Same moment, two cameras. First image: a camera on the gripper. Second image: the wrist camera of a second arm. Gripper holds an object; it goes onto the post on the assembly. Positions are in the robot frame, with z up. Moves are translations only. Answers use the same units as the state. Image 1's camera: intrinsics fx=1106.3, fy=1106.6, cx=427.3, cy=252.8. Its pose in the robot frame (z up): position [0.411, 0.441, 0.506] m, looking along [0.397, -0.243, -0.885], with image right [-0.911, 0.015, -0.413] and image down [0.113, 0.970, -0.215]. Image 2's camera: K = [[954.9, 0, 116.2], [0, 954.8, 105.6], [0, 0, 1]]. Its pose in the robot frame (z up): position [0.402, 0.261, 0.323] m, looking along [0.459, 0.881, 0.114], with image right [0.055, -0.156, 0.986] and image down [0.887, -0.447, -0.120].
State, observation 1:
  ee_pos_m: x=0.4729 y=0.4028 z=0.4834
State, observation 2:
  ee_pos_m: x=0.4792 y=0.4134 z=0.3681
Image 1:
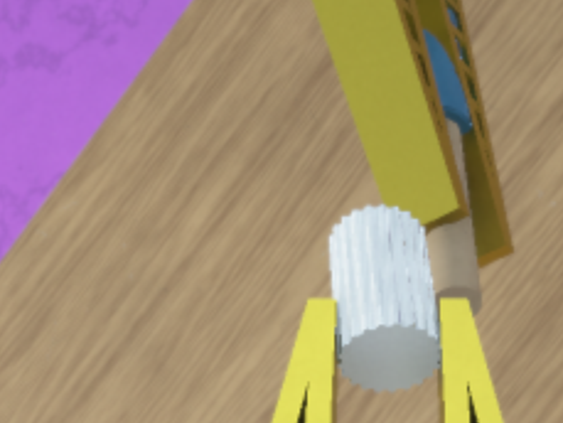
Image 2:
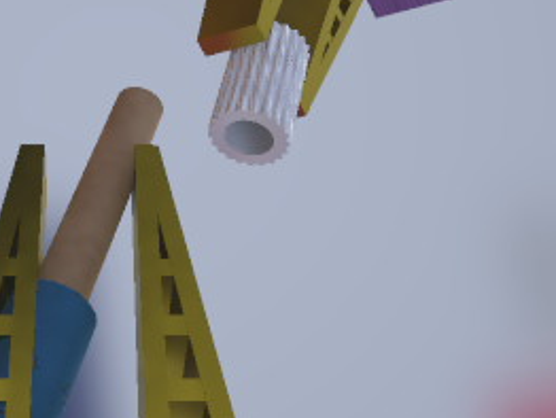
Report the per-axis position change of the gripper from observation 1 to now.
x=0.0063 y=0.0106 z=-0.1153
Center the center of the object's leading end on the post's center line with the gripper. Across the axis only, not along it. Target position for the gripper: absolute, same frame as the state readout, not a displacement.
x=0.4739 y=0.4209 z=0.3509
